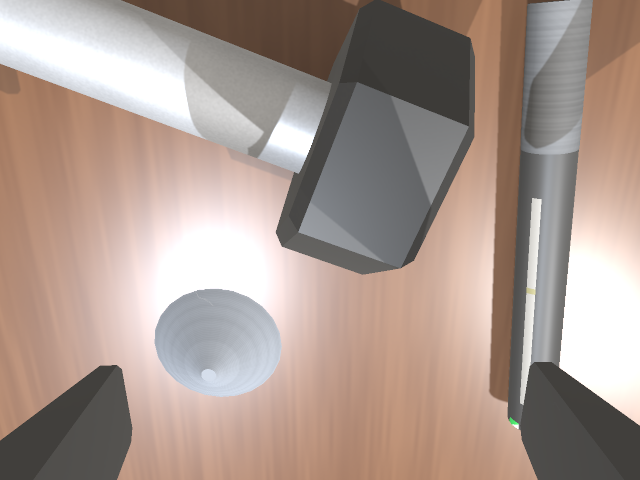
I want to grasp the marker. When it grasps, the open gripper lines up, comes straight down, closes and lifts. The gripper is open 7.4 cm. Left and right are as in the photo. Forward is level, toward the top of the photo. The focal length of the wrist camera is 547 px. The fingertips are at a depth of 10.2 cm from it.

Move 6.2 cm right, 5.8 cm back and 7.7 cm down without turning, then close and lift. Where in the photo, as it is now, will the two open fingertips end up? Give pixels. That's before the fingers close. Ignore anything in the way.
[394, 390] and [602, 389]

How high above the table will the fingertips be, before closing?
0.8 cm

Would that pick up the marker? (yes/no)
yes

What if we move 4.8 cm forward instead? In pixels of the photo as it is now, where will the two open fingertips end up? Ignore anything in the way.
[85, 145] and [569, 140]

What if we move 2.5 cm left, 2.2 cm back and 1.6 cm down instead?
[56, 430] and [378, 428]

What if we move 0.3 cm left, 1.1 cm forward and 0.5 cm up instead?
[92, 367] and [528, 363]

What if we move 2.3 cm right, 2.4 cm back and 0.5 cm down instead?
[259, 477] and [610, 475]

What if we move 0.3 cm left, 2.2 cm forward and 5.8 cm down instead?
[174, 192] and [449, 189]

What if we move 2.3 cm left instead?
[3, 399] and [400, 396]

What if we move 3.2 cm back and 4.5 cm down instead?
[194, 390] and [454, 388]
